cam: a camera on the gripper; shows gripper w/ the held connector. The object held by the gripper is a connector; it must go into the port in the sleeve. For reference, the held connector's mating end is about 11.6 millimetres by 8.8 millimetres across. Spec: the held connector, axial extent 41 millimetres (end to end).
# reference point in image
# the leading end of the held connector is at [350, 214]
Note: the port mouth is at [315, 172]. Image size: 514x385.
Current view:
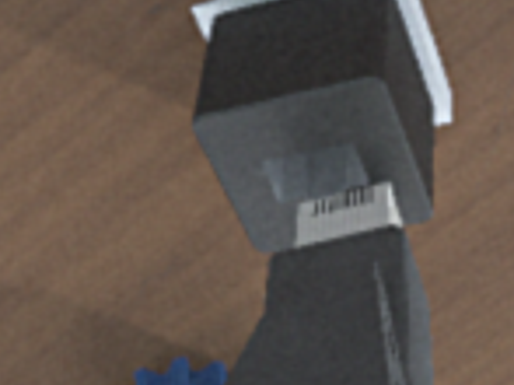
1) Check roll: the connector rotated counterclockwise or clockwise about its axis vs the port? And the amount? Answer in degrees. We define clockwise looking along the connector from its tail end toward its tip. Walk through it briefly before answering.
Across its tip, its midline runs from [306, 224] to [395, 203]
Matched to the port, that would run from [307, 225] to [395, 202]
So it's rolled about 1° clockwise
Answer: 1° clockwise

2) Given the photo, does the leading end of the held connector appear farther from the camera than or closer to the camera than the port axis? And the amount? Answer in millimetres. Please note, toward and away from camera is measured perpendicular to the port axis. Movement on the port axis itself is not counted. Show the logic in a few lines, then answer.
Tip at [350, 214], port at [315, 172]
Gap along the axis ≈ 2.5 mm
Pushed straight in, it lands at [351, 200]
Its miss has a component of 24.1 px farther from the camera
Scale that way ≈ 5.93 px/mm
Offset = 24.1 / 5.93 = 4.1 mm
Answer: 4.1 mm farther

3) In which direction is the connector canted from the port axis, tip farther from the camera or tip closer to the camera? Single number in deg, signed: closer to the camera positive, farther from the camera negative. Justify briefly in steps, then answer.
If it were straight, the connector would be seen about 43° from end-on
It's seen about 32° from end-on
Its tail end leans 43 - 32 = 11° closer to the camera, so its tip points farther from the camera
Answer: -11
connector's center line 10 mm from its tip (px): [350, 258]
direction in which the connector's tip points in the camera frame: [0.00, -0.61, 0.79]
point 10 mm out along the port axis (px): [309, 228]
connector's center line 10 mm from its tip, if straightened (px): [346, 270]
